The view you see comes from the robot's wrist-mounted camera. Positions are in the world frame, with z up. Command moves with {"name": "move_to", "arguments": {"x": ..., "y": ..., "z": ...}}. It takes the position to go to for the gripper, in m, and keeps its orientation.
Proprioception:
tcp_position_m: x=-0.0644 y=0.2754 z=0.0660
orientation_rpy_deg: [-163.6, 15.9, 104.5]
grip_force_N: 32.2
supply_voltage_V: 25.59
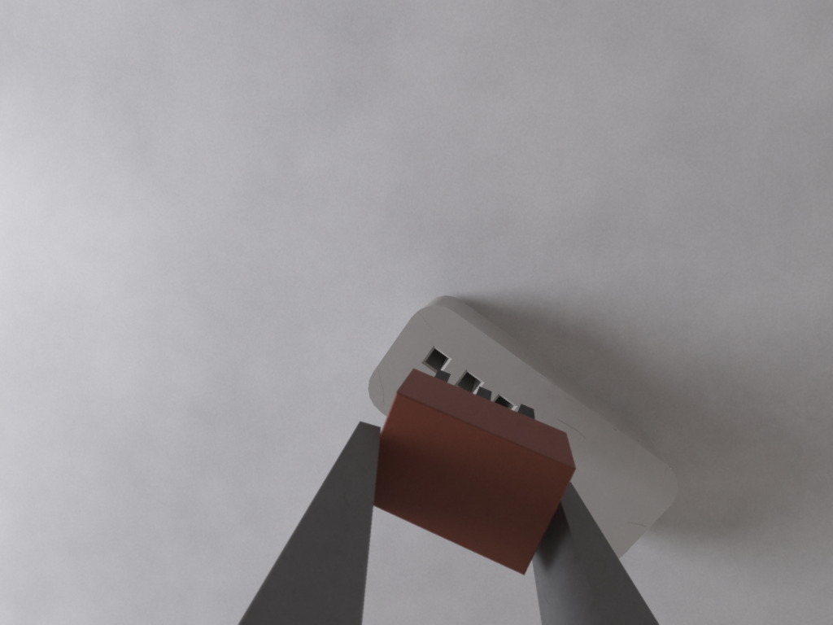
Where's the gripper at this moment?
x=-0.0644 y=0.2754 z=0.0660
